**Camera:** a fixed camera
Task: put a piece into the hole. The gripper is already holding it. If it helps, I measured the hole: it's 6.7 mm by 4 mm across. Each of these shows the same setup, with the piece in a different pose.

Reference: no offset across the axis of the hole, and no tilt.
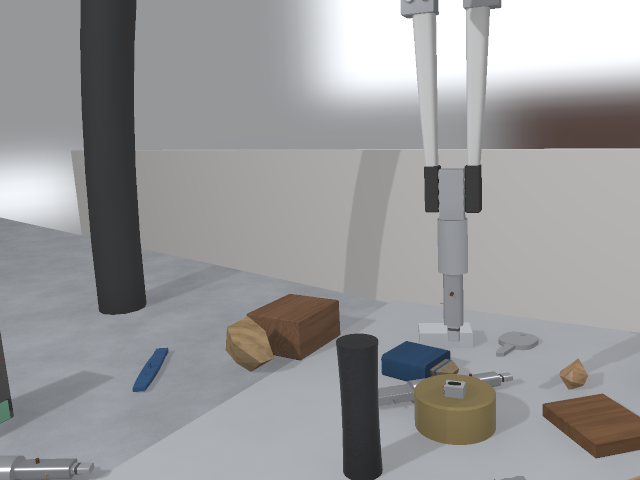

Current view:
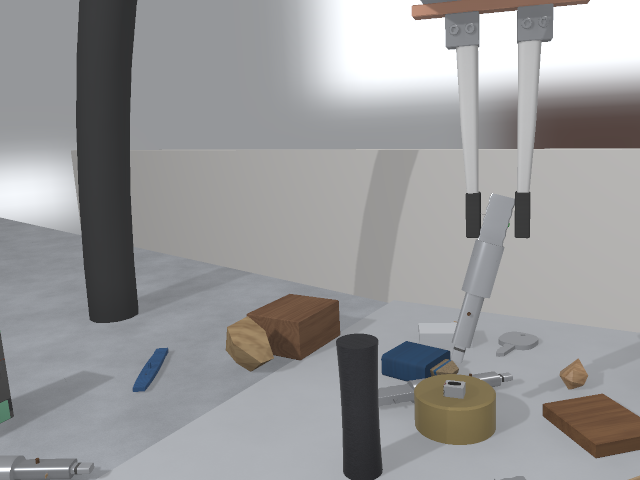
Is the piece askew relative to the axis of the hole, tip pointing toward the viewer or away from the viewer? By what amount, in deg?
Toward, 9°
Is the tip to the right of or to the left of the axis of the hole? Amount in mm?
Right, 1.1 mm

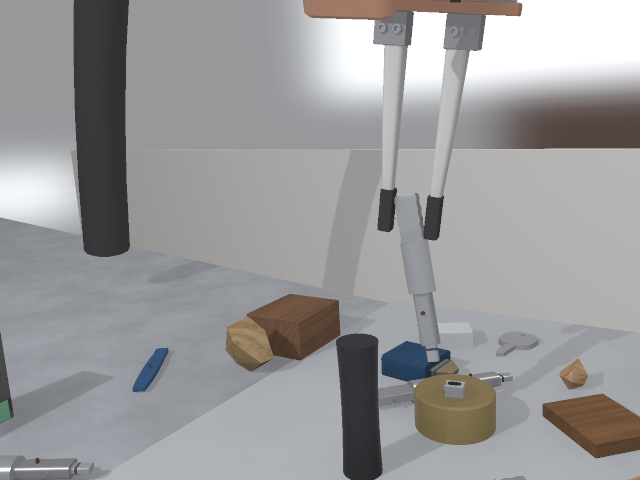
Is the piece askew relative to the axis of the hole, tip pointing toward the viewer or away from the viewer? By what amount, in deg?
Toward, 9°
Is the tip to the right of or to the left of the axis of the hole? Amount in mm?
Left, 11.3 mm

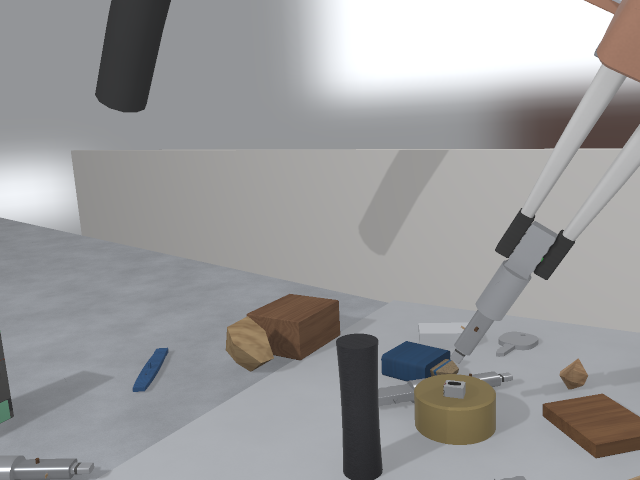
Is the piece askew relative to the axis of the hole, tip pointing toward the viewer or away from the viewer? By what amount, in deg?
Away, 20°
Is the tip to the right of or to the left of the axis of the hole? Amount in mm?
Right, 0.6 mm

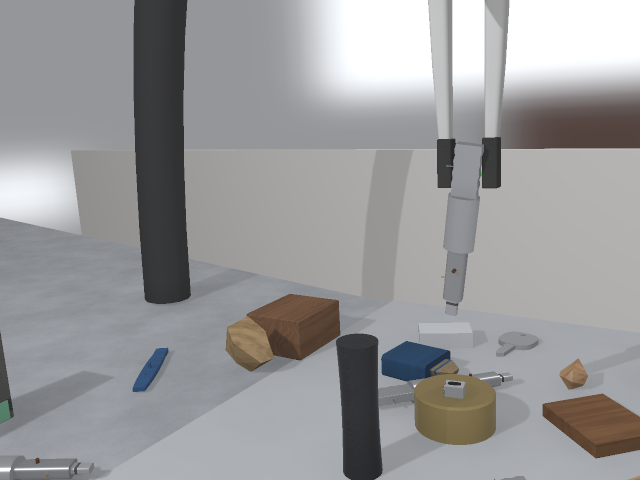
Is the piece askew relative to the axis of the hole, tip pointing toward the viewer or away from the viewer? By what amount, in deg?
Away, 11°
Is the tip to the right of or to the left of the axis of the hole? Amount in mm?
Left, 1.3 mm

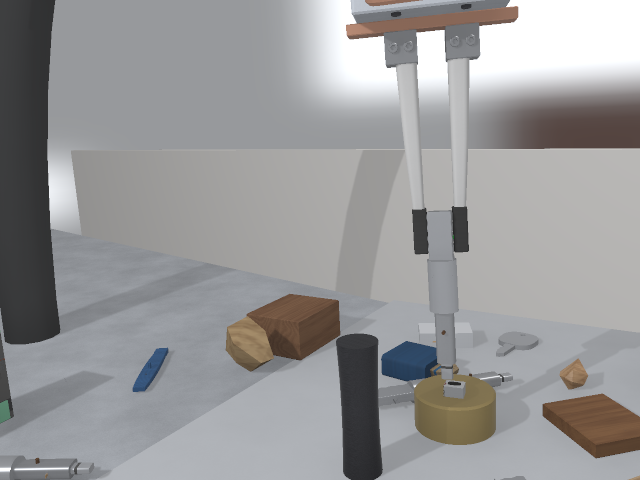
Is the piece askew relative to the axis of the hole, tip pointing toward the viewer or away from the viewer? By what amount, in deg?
Toward, 2°
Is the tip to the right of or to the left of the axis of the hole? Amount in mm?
Left, 3.8 mm
